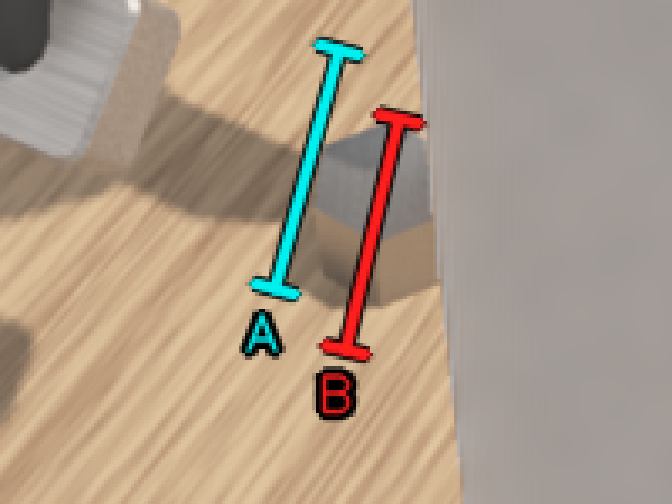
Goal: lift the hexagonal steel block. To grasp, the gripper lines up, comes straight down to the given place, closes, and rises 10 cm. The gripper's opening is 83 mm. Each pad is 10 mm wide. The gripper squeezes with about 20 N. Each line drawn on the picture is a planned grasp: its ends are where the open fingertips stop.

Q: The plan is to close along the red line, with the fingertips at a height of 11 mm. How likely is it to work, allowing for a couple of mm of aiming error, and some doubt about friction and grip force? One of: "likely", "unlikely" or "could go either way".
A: likely
